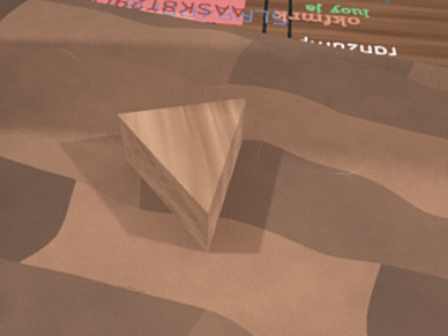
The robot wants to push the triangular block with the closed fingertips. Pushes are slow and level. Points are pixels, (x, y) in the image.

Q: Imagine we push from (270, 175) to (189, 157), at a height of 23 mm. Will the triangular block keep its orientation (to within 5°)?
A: No.
